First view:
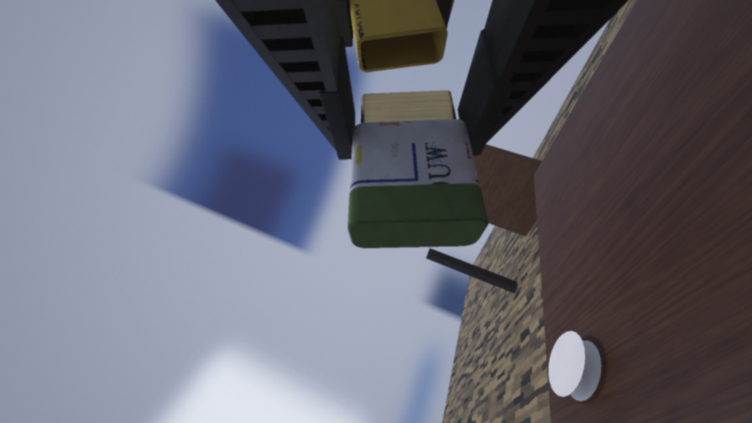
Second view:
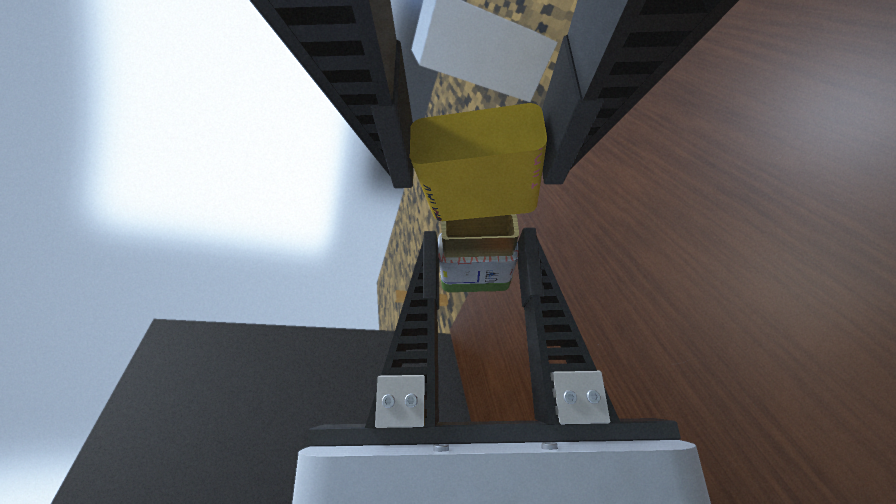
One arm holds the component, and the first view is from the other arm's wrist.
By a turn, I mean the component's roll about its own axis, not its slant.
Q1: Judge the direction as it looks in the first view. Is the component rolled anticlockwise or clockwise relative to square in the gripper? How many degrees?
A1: clockwise, 0.3°
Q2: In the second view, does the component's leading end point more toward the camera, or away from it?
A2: away
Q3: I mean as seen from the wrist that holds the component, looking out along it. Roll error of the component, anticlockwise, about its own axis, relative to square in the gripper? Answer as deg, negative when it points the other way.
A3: +0.3
